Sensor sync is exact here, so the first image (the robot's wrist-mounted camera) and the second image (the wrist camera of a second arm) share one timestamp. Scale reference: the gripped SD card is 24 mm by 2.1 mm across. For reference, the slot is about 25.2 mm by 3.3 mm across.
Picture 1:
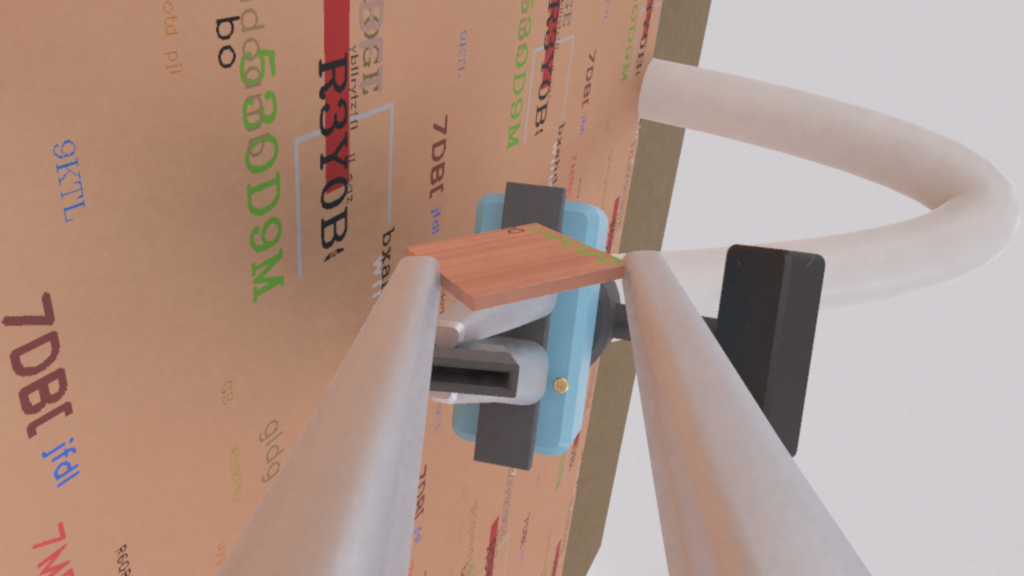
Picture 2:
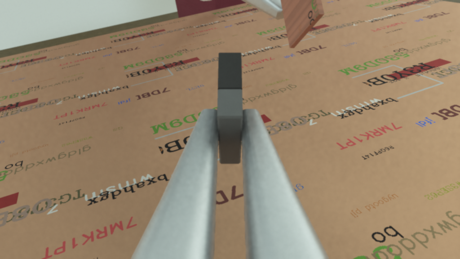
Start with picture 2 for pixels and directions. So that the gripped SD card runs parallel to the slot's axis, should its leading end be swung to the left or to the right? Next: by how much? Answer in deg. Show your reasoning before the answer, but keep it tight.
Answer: Leading end at (305, 32)
10 mm back along its center line: (301, 9)
If it were straight, that would be at (302, 14)
The difference has a component of 2.3 px to the left
At about 2.62 px/mm, that's 2.3 / 2.62 = 0.9 mm
Its back end leans asin(0.9 / 10) = 5° that way, so its leading end points to the right
So: Left, 5°
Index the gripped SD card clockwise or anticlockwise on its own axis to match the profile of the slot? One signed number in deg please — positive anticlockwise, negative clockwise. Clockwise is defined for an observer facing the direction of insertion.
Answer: -15
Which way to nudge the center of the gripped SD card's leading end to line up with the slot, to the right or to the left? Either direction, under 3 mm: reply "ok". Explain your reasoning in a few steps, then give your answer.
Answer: Leading end at (305, 32), slot at (229, 82)
Gap along the axis ≈ 24.5 mm
Pushed straight in, it lands at (313, 83)
Its miss has a component of 83.3 px to the right
Scale that way ≈ 2.94 px/mm
Offset = 83.3 / 2.94 = 28.3 mm
So: Left
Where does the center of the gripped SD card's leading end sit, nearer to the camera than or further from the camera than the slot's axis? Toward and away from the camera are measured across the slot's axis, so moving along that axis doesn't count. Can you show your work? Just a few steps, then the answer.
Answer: Picture 2: leading end at (305, 32), slot at (229, 82)
Picture 1: leading end at (473, 240), slot at (448, 375)
Let g be the gap along the axis, d the offset away from picture 2's camera, and s the offset to the right in picture 2
s ≈ 28.4 mm
In picture 2 it looks 18.7 mm out along the axis: 0.78 g - 0.62 d + 0.09 s = 18.7
In picture 1 it looks 10.4 mm across the axis (right is positive): -0.86 d + 0.51 s = 10.4
Solving: g = 24.5 mm, d = 4.7 mm
So: Further
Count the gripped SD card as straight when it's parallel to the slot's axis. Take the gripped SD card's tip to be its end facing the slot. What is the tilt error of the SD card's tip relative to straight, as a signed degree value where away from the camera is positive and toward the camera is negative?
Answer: +17°
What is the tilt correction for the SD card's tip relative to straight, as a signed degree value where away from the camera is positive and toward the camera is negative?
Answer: -17°
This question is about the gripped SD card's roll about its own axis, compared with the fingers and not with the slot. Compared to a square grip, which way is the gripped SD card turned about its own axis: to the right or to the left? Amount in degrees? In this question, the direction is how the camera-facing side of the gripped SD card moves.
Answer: Right, 4°
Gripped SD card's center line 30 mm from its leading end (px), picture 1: (548, 283)
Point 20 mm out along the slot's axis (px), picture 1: (455, 397)
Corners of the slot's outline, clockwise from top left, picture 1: (387, 361), (510, 372), (508, 388), (385, 377)
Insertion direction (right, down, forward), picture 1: [-0.14, -0.10, 0.99]
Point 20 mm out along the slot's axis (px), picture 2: (229, 40)
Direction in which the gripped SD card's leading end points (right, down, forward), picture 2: [0.13, 0.96, -0.26]
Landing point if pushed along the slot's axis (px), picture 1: (462, 235)
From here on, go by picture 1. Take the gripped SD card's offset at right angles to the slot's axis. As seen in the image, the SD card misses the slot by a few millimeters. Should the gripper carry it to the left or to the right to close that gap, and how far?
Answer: To the left, 3.0 mm
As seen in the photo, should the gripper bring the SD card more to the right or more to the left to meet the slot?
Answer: It should bring it more to the left.
